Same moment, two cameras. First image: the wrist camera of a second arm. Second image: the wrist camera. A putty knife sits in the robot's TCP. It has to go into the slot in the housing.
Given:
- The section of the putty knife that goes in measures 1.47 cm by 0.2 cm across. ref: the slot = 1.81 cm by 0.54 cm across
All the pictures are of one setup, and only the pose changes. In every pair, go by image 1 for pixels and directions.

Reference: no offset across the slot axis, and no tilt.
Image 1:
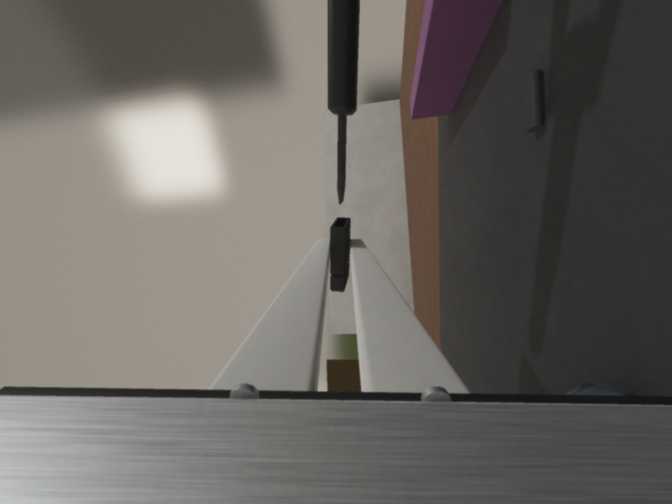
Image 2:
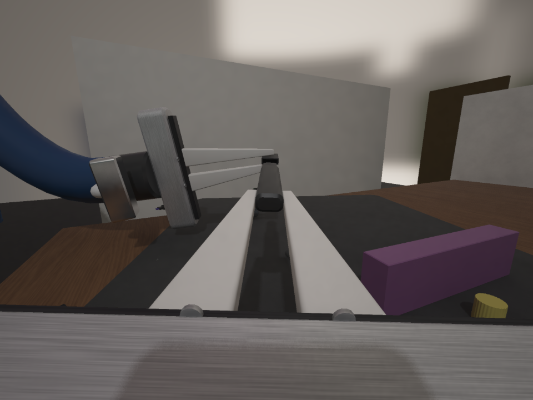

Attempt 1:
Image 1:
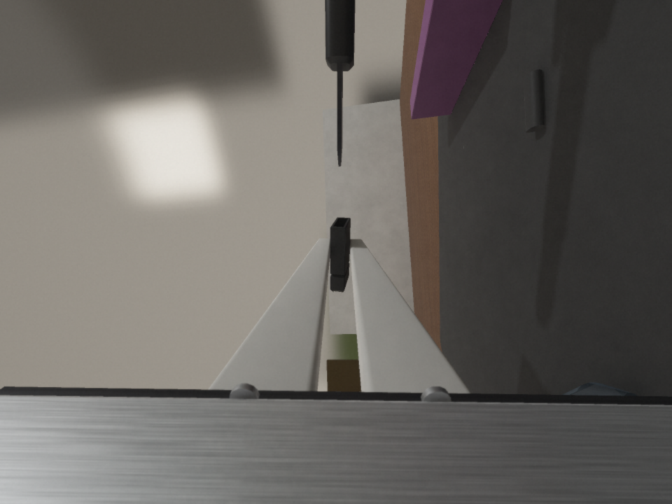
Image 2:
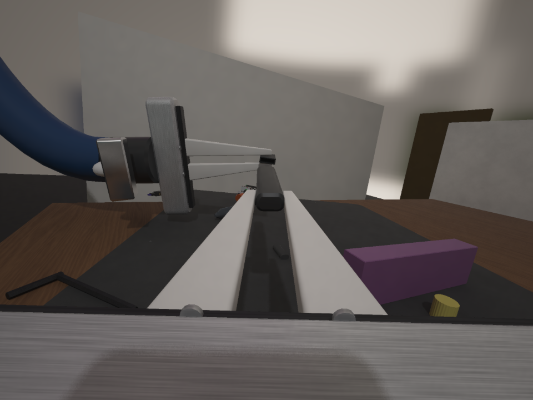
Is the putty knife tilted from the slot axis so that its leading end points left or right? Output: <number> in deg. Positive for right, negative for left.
0

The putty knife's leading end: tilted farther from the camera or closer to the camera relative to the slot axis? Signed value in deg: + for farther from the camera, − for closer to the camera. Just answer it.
-2

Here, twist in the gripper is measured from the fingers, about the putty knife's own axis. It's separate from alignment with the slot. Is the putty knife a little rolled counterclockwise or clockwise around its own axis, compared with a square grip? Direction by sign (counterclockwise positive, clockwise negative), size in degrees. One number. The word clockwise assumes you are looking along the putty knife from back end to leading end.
0

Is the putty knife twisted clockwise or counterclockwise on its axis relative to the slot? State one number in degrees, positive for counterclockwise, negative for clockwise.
+7

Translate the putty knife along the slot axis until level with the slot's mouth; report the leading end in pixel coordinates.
(339, 223)

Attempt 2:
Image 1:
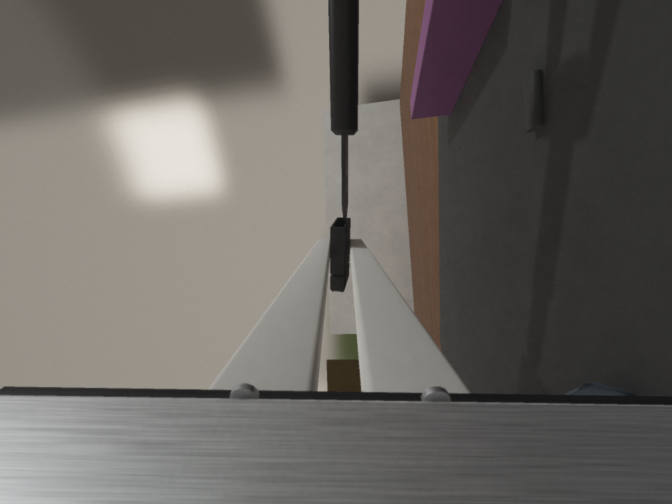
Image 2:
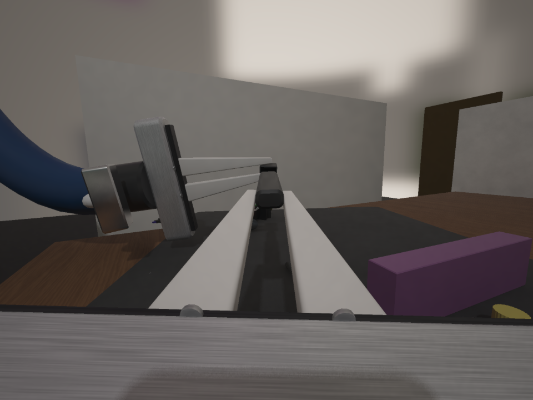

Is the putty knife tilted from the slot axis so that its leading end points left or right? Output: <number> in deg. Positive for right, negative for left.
+1

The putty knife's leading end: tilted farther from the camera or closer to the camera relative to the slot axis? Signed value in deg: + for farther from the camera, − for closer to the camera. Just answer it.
-1

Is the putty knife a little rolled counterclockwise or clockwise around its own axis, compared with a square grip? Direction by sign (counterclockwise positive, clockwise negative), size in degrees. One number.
+4

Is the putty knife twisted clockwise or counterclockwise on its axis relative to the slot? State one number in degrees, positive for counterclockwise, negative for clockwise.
+3

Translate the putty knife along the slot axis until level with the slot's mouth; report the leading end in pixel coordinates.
(345, 222)
